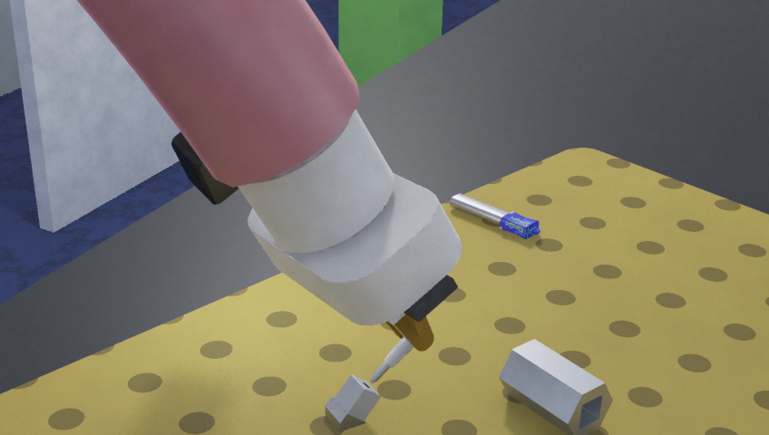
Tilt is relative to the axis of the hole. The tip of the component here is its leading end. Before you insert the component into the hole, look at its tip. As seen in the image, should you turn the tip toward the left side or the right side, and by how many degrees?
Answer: The right side, 8 degrees
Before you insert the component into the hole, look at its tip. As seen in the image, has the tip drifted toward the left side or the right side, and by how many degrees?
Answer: The left side, 8 degrees
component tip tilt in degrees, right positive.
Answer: -8
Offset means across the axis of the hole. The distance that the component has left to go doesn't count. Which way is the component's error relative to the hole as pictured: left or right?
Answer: Right
